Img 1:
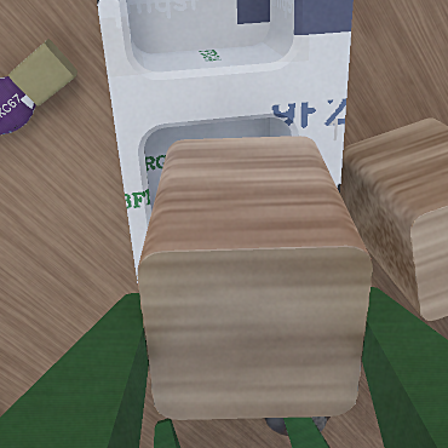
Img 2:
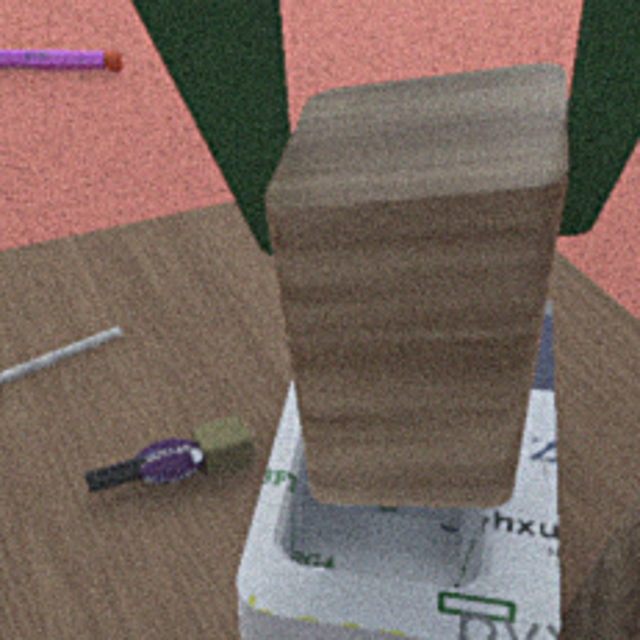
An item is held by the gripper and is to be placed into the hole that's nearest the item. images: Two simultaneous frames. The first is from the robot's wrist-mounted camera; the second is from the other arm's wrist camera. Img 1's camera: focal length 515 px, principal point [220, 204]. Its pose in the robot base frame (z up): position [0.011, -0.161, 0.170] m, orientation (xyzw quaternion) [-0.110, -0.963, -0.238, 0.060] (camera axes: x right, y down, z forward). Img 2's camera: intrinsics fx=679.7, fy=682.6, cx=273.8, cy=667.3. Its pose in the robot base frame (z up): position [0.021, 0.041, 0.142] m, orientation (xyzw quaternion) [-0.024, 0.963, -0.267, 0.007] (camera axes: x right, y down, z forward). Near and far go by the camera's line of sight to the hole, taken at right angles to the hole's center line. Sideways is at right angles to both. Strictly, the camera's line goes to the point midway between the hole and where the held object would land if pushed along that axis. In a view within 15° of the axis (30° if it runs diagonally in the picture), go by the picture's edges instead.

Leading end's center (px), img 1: [242, 206]
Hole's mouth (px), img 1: [222, 193]
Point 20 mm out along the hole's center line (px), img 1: [234, 222]
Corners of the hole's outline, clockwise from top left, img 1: [141, 131], [293, 117], [291, 245], [157, 263]
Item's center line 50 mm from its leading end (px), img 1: [252, 311]
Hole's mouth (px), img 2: [388, 496]
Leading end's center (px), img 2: [415, 438]
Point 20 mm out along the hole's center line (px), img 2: [401, 431]
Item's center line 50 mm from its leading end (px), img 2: [419, 196]
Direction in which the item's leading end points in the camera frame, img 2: [0.16, 0.54, 0.83]
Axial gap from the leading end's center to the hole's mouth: 1.60 cm
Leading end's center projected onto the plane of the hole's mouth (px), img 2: [404, 490]
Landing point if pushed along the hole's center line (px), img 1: [232, 184]

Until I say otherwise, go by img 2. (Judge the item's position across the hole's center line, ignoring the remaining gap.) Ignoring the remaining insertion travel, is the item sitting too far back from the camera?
Yes.

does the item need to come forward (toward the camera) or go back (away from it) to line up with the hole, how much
forward, 3.1 mm

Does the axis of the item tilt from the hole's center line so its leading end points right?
Yes

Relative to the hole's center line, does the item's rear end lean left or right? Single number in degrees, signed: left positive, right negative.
10

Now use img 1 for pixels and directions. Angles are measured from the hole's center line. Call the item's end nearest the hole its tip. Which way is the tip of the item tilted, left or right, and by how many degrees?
Right, 9 degrees
